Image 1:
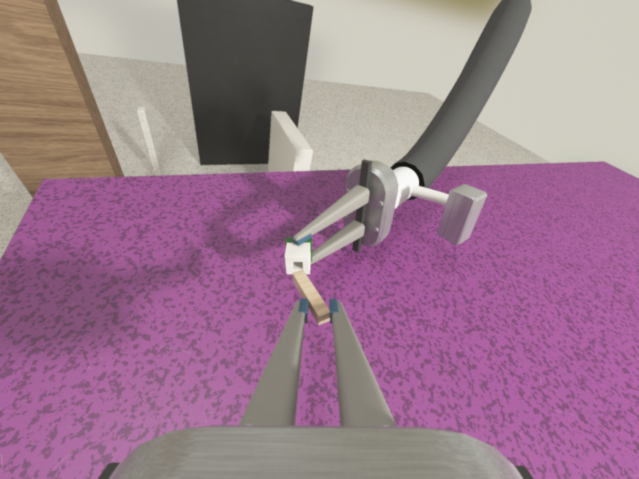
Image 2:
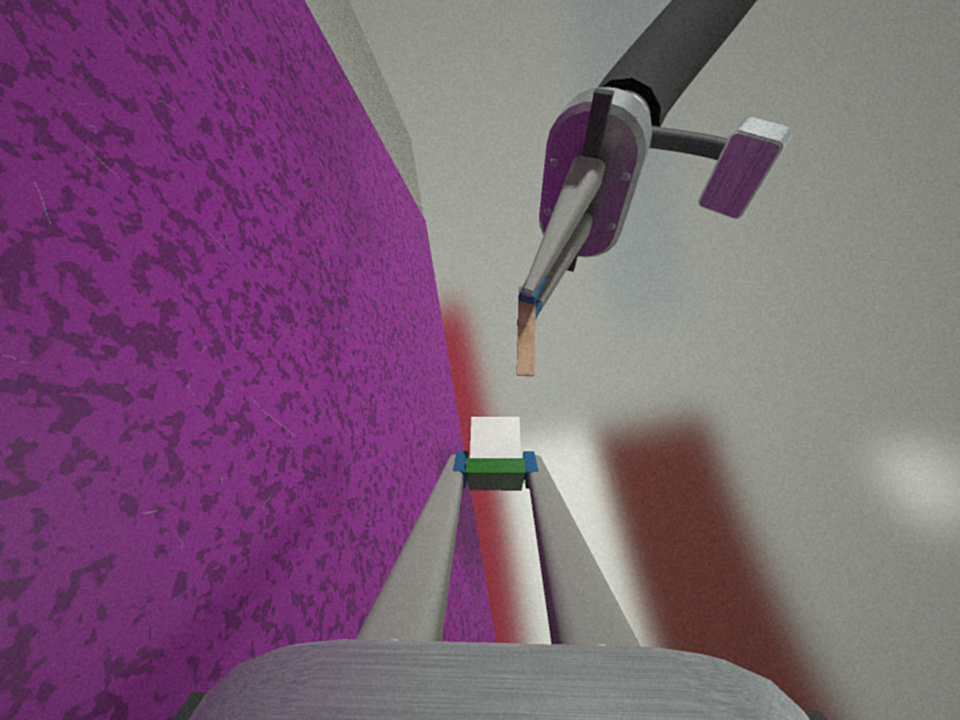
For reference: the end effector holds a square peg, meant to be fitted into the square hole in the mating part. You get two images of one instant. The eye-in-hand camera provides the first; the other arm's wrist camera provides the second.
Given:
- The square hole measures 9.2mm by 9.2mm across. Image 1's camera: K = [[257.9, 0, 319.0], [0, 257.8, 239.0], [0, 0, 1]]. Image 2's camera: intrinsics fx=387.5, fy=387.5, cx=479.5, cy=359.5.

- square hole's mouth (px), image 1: x=297, y=265
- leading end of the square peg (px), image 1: x=297, y=275
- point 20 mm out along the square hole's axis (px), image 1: x=295, y=283
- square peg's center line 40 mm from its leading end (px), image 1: x=322, y=314
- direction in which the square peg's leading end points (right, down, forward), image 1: [-0.45, -0.52, 0.73]
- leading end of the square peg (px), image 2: x=525, y=375
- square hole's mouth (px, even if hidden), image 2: x=495, y=426
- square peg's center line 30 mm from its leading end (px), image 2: x=526, y=315
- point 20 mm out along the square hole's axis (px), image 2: x=495, y=388
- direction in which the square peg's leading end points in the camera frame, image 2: [-0.03, 0.99, -0.13]
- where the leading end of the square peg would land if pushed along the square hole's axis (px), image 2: x=528, y=424
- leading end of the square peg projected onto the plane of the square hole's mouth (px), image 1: x=300, y=252

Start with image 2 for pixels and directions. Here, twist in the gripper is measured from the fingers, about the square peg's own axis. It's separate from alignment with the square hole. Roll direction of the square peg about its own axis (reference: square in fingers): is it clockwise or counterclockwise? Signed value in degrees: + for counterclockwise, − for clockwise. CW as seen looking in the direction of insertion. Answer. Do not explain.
-1

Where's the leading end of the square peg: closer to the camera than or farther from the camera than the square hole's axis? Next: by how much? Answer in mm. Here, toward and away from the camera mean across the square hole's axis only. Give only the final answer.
closer, 2.0 mm

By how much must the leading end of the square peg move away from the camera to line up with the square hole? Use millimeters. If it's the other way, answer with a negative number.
+2.0

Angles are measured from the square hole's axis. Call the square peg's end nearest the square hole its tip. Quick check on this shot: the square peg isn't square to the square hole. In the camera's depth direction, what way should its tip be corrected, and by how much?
Toward the camera, 27°

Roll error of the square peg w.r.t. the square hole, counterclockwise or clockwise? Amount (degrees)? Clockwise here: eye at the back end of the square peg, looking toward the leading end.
clockwise, 1°
